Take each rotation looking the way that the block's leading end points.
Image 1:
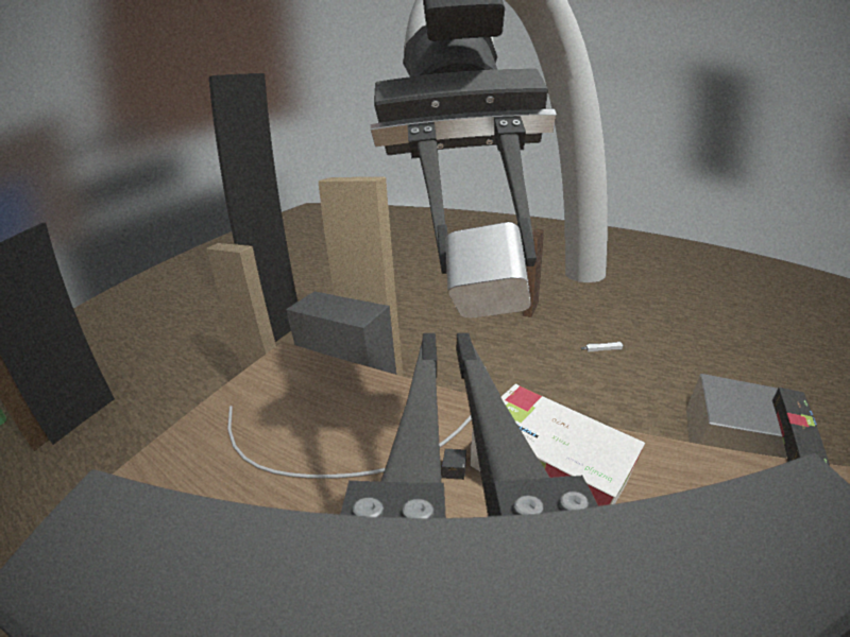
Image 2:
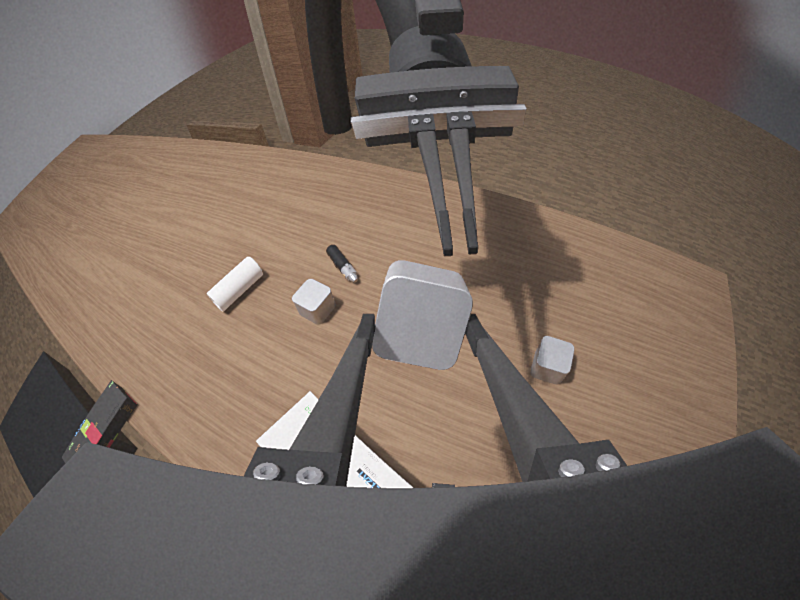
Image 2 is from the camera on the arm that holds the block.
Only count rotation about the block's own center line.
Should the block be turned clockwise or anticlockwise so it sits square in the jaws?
anticlockwise
